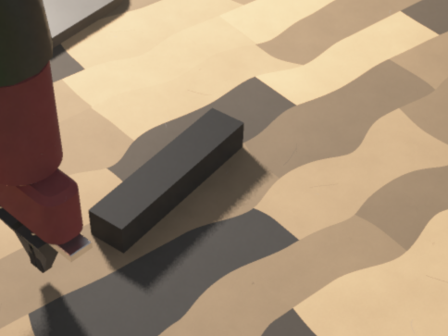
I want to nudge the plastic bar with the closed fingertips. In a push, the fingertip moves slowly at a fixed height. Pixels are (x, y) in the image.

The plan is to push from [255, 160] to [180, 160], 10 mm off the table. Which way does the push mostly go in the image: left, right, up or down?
left

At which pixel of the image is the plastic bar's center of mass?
[170, 176]

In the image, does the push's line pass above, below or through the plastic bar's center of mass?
Above it

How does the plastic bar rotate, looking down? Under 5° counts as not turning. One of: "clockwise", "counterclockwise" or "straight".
counterclockwise
